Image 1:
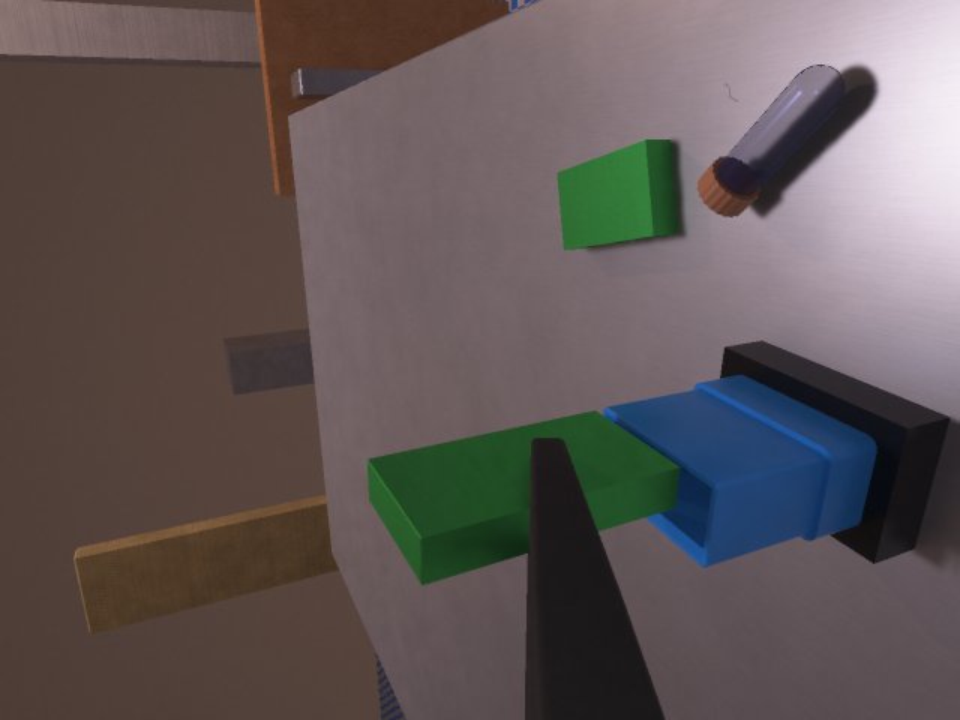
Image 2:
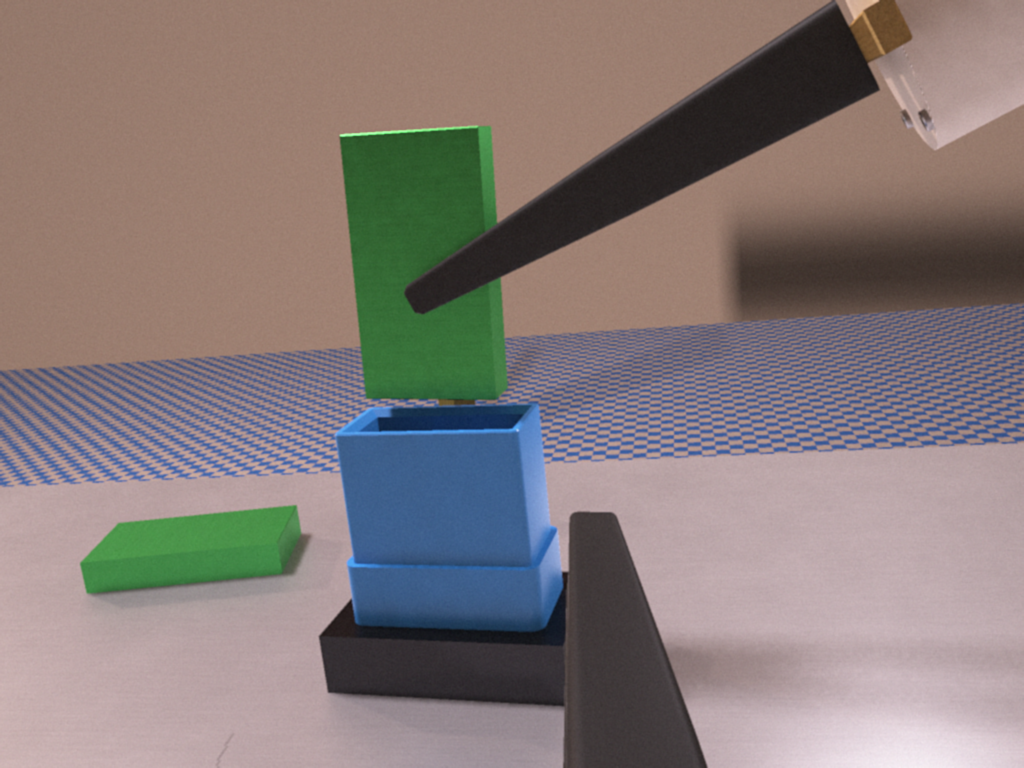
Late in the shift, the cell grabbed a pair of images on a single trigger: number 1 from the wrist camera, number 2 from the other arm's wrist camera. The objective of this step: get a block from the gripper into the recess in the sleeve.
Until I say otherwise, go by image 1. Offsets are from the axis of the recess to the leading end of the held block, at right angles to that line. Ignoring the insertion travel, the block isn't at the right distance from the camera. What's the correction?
Move it farther from the camera.
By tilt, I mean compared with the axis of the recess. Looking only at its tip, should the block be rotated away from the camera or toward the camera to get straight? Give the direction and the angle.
Toward the camera, 2°
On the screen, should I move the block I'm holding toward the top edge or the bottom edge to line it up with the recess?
bottom
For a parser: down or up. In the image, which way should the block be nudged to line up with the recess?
down
